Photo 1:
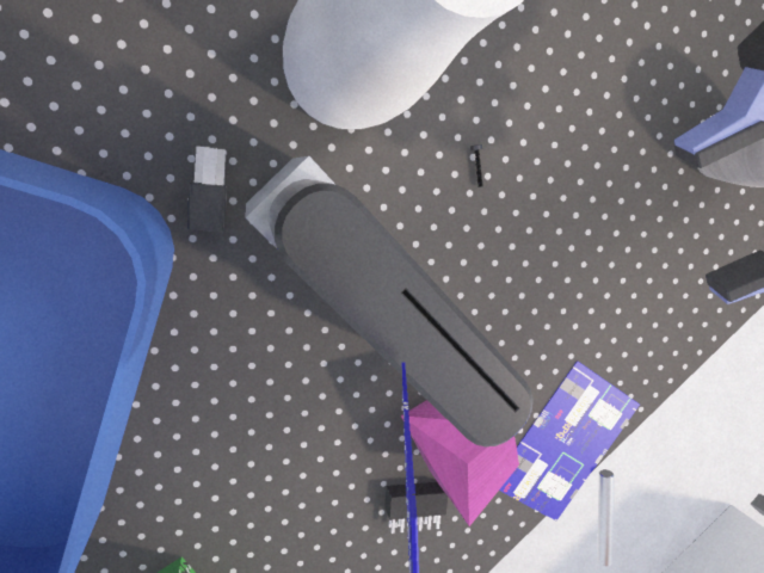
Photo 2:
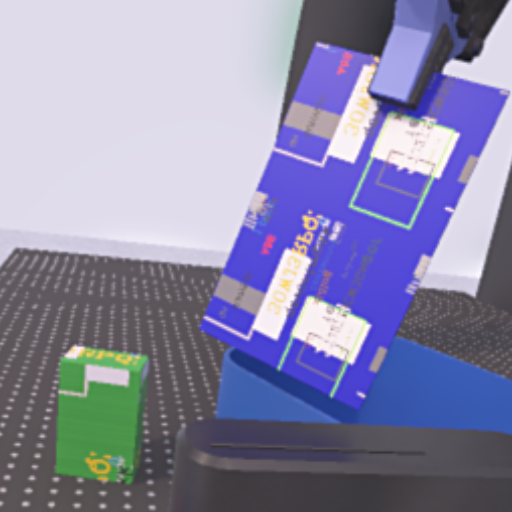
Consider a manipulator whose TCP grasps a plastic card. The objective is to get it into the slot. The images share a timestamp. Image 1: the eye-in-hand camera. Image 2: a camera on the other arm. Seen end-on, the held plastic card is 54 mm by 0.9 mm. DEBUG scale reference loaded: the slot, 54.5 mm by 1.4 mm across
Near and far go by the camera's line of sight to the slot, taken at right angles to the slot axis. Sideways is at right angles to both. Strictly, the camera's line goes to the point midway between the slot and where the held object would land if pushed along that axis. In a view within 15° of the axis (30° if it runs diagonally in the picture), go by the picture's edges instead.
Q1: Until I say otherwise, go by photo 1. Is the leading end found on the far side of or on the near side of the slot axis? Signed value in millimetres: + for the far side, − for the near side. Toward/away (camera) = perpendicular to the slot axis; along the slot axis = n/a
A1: 9.3
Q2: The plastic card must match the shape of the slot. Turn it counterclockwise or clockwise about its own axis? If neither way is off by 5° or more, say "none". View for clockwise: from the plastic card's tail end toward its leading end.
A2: counterclockwise
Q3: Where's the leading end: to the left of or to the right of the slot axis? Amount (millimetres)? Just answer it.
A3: 31.2 mm left
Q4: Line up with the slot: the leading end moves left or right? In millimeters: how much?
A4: 31.2 mm right
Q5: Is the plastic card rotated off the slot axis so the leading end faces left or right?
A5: right
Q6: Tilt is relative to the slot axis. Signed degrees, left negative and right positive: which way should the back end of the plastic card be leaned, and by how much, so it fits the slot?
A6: +7°
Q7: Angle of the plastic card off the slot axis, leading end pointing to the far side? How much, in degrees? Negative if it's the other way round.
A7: 16
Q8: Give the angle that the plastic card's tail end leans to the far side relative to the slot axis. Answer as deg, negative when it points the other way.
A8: -16
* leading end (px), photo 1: (406, 456)
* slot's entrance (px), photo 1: (463, 353)
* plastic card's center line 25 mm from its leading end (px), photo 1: (408, 498)
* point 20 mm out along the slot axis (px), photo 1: (492, 379)
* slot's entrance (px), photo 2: (321, 449)
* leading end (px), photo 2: (274, 367)
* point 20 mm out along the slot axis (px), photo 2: (336, 373)
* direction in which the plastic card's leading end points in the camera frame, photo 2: [-0.39, 0.90, 0.19]
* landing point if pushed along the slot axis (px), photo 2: (269, 396)
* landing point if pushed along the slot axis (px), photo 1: (398, 441)
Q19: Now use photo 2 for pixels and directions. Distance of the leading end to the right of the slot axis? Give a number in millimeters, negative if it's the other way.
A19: -15.9
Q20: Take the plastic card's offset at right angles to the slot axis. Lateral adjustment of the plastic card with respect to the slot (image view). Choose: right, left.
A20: Right
